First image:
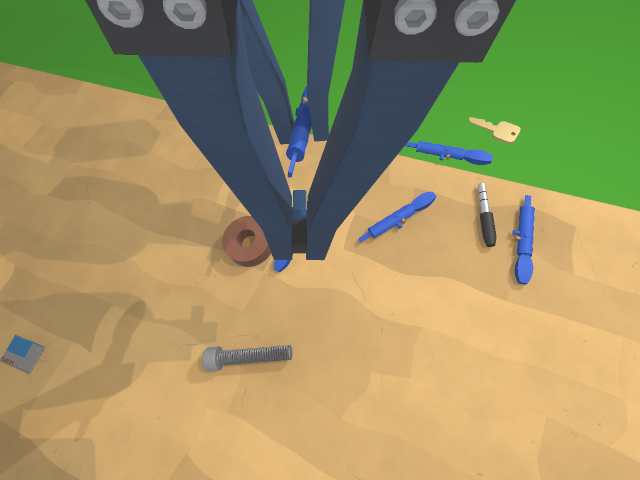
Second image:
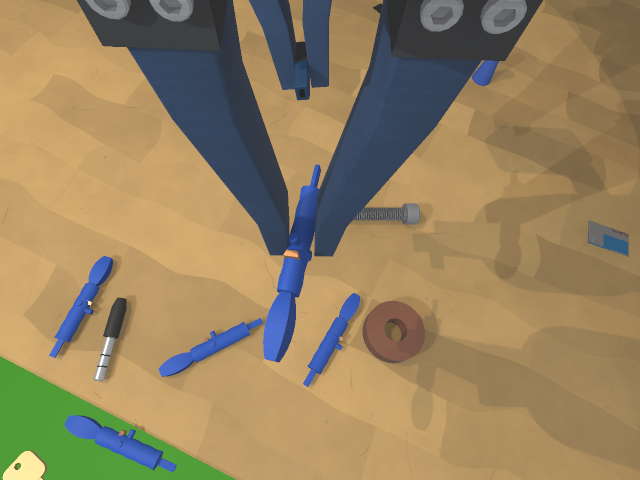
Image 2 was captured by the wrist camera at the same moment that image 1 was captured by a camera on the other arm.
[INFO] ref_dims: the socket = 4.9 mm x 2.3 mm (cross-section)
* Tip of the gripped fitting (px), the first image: (289, 174)
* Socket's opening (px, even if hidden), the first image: (299, 195)
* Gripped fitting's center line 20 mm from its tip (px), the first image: (298, 142)
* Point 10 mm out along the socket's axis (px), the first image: (299, 174)
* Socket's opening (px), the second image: (302, 93)
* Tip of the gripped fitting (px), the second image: (318, 167)
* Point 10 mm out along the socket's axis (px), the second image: (301, 113)
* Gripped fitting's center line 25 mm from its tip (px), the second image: (305, 220)
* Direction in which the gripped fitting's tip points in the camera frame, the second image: [0.21, -0.91, 0.35]
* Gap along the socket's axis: 22.8 mm
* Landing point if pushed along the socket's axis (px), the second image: (318, 122)
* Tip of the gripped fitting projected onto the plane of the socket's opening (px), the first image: (288, 217)

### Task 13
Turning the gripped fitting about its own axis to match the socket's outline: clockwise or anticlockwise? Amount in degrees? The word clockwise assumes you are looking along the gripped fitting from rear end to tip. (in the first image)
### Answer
Can't tell exactly from this view: somewhere between 25° clockwise and 3° anticlockwise. I'd look again from closer, or from another side.

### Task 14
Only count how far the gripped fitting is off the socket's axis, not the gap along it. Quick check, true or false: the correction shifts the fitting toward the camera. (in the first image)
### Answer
True

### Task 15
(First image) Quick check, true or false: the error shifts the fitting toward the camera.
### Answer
False

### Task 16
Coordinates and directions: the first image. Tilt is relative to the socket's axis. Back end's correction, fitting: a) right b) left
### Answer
b

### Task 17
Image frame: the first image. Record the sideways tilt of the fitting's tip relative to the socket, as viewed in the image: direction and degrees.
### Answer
Left, 11°

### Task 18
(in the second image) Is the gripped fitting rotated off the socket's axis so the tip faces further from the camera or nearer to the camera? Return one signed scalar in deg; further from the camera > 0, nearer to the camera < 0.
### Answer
-1
